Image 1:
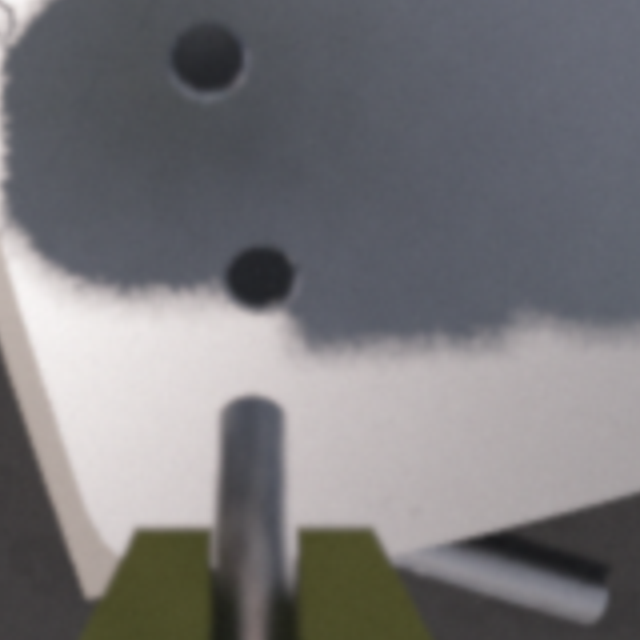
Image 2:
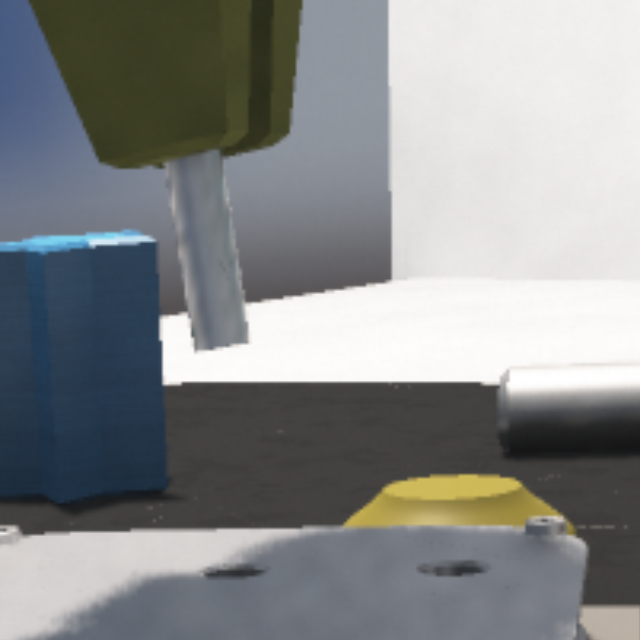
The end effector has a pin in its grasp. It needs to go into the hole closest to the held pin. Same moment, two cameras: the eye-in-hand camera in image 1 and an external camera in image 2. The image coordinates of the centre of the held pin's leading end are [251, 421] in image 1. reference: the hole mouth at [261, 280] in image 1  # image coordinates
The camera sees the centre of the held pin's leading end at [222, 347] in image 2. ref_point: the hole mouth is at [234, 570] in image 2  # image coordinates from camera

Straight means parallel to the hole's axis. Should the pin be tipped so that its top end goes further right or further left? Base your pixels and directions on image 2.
right
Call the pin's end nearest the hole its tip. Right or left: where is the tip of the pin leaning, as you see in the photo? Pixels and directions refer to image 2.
right
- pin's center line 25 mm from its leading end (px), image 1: [253, 611]
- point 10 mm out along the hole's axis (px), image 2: [231, 490]
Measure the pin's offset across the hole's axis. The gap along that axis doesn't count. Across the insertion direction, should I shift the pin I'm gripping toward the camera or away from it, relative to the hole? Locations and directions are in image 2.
I should shift it toward the camera.
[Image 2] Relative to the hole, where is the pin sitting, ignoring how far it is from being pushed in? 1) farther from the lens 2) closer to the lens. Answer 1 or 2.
1
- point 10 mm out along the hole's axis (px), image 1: [268, 323]
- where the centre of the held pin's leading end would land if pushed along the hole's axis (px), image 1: [235, 295]
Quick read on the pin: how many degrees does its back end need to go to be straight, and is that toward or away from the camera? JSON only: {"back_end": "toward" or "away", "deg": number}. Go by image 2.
{"back_end": "toward", "deg": 7}
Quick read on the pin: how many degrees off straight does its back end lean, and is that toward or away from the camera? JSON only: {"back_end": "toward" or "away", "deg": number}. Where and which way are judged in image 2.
{"back_end": "away", "deg": 7}
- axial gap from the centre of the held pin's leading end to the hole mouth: 27 mm
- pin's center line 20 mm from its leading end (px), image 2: [196, 180]
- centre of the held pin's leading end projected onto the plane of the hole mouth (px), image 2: [230, 565]
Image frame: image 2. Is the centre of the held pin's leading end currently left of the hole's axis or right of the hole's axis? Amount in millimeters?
0 mm
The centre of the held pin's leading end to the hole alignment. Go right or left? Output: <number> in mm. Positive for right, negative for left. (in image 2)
0
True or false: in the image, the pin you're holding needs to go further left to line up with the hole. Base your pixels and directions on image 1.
False
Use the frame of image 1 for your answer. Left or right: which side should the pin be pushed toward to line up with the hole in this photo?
right
